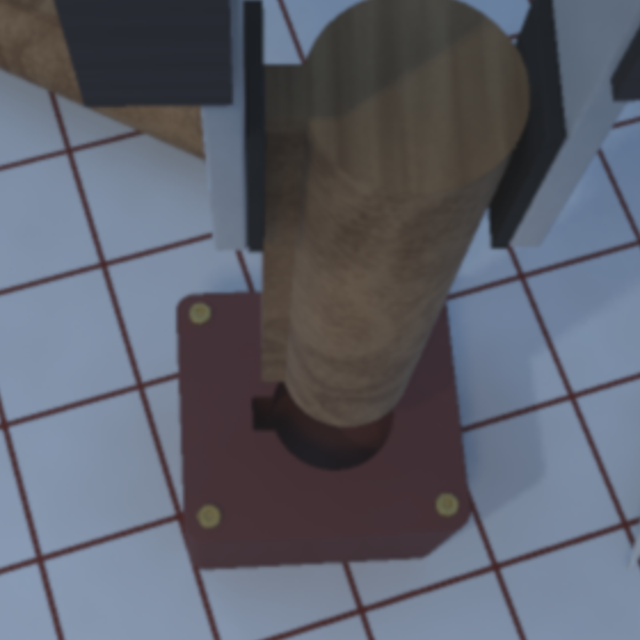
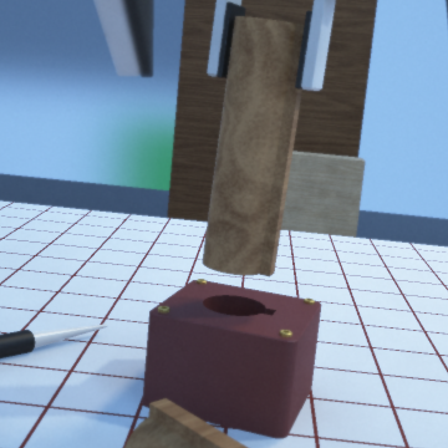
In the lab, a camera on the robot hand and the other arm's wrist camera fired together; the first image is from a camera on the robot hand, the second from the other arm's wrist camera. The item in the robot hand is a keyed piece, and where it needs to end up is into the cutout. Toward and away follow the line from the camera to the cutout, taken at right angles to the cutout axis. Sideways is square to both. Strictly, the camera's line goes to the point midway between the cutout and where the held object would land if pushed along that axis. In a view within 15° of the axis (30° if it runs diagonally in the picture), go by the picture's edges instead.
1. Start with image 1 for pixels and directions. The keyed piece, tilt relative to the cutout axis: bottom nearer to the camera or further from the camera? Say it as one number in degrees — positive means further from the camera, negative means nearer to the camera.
2
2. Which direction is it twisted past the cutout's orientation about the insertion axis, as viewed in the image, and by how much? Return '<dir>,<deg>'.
clockwise,2
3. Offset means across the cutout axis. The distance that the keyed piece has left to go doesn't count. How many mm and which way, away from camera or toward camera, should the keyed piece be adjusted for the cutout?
4.4 mm toward the camera.
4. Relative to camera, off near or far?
Far
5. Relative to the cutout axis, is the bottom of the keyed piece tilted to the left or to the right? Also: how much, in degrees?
right, 2 degrees
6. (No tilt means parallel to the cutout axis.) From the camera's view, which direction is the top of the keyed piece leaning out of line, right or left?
Left
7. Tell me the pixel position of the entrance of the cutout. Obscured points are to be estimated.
[332, 410]
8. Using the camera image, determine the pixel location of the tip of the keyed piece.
[345, 365]
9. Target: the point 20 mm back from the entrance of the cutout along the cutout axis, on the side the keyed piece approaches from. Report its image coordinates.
[343, 382]
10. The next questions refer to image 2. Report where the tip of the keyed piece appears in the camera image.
[232, 266]
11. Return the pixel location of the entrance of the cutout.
[234, 305]
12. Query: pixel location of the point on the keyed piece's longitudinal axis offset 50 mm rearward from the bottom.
[249, 149]
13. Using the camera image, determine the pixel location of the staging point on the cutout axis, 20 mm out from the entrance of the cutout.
[238, 260]
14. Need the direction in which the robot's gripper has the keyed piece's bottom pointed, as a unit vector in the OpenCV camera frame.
[-0.14, 0.98, 0.16]
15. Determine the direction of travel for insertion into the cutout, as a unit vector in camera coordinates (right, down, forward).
[-0.09, 0.98, 0.16]
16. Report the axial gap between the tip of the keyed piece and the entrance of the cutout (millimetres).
18.2 mm
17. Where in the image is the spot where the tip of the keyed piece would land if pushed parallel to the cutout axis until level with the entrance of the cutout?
[228, 307]
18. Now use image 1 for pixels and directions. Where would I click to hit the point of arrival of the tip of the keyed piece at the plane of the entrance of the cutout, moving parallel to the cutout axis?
[336, 391]
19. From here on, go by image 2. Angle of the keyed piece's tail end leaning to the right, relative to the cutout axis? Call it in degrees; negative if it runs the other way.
2
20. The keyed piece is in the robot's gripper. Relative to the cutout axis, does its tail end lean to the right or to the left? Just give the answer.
right
